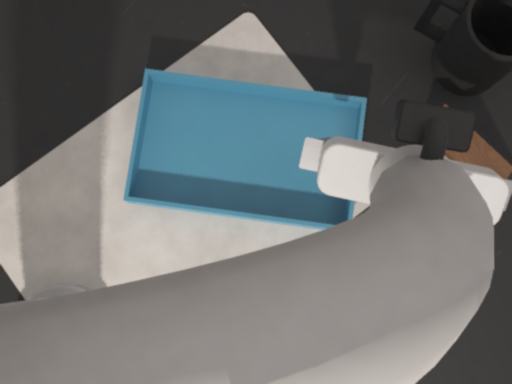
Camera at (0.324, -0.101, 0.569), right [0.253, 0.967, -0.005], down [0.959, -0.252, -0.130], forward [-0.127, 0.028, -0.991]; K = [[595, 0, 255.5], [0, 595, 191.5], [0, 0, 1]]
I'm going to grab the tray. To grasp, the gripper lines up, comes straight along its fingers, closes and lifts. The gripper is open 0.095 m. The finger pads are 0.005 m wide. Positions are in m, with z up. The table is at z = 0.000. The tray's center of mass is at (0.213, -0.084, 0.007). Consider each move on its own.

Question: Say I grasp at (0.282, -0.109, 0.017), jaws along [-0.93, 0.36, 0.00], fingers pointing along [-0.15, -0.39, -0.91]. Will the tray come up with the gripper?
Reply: Yes.

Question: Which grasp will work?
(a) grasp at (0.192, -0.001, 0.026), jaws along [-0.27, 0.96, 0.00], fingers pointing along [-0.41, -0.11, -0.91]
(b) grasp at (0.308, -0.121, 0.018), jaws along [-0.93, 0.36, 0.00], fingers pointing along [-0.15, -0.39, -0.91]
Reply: (b)

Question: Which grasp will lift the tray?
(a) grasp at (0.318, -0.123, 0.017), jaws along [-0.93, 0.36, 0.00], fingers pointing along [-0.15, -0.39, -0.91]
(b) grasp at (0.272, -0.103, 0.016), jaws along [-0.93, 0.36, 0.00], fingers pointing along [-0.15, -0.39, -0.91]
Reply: (b)

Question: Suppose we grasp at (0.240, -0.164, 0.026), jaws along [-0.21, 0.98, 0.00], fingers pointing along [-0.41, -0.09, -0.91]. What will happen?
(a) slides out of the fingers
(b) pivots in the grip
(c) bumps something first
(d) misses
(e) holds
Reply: a

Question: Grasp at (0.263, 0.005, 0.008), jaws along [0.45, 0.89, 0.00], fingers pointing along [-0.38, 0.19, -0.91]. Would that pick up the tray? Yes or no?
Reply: Yes
